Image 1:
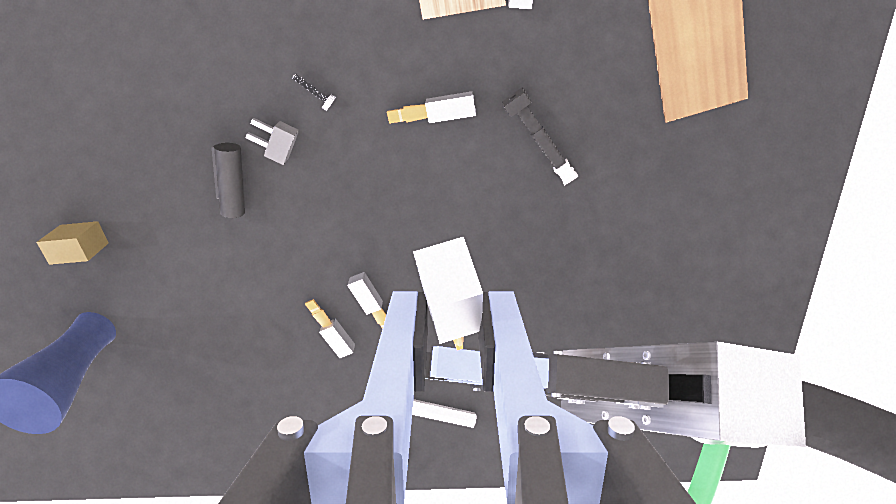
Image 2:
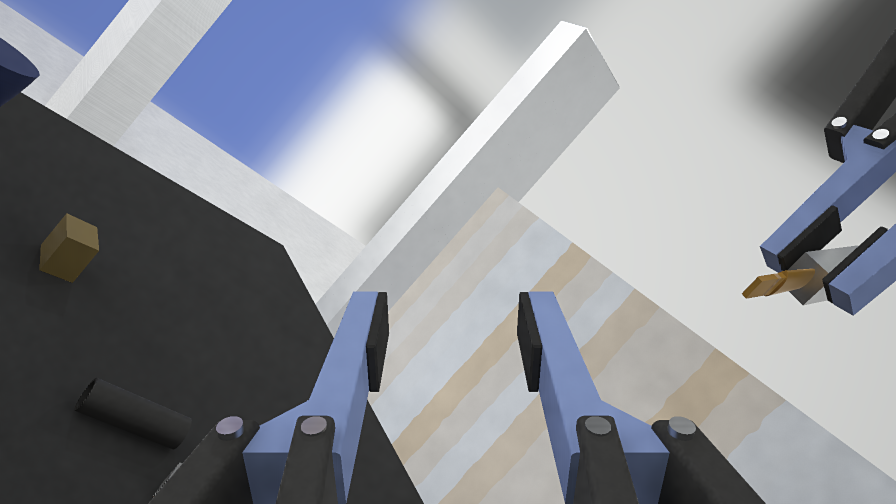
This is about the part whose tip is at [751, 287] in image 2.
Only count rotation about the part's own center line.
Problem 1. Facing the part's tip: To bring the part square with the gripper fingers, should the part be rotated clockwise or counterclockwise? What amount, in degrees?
17° counterclockwise

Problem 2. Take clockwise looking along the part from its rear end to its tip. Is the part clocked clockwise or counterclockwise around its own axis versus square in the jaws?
Counterclockwise

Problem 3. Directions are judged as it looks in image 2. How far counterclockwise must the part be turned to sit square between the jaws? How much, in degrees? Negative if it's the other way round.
17

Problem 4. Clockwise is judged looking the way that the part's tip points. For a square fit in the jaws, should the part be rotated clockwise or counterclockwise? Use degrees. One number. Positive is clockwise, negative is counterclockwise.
17
